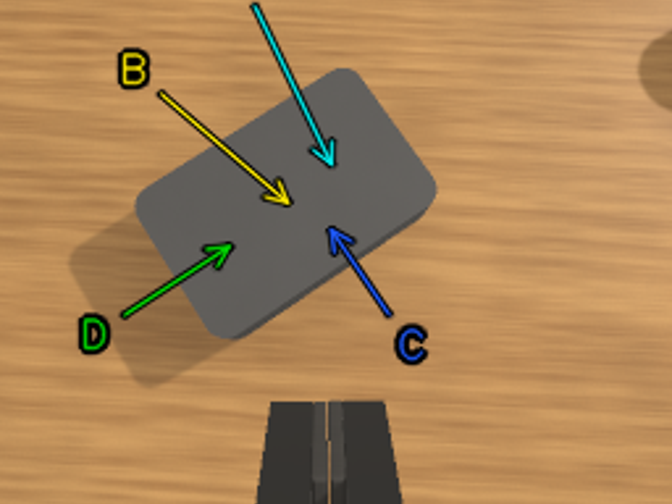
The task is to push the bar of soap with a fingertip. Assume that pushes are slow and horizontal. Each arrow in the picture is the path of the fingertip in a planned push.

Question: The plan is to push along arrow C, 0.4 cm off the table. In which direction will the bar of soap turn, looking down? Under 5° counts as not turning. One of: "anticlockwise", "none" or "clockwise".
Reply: anticlockwise
